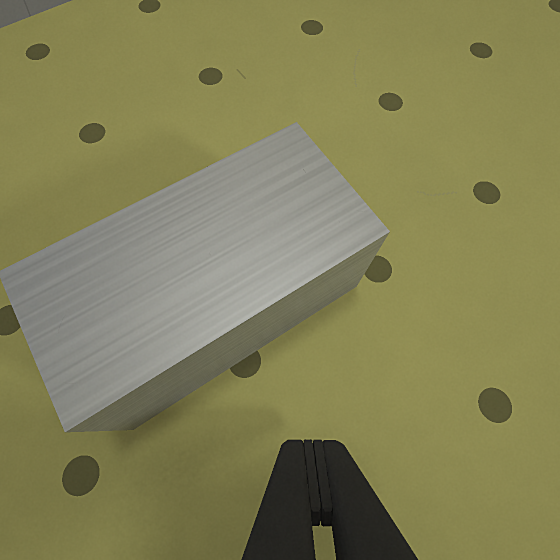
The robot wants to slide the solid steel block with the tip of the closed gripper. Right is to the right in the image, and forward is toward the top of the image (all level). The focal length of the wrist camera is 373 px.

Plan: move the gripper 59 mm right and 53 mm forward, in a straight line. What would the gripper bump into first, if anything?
Nothing

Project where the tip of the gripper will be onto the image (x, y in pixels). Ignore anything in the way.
(501, 254)

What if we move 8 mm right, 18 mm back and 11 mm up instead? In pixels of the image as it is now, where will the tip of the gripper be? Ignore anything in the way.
(357, 547)
